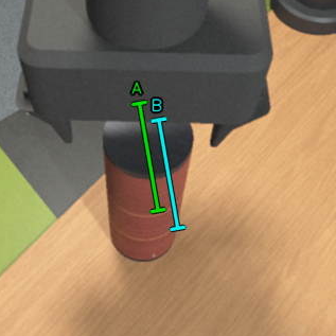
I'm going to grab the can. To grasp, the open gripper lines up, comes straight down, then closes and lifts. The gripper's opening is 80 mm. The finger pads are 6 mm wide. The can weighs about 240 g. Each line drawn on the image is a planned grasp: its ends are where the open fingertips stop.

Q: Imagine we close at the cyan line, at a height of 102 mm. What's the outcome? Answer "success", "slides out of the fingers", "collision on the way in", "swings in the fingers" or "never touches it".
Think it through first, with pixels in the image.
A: Open fingertips: (158, 119) and (177, 228)
Way in: clear.
The fingers overlap it by 32 mm from their tips.
Width at the pads: 50 mm
Once gripped, the pads press on it about 15° from head-on.
Weight: about 240 g
Center of mass: (144, 191), 13 mm horizontally from the middle of where it's gripped
The pads can hold that.
Answer: success
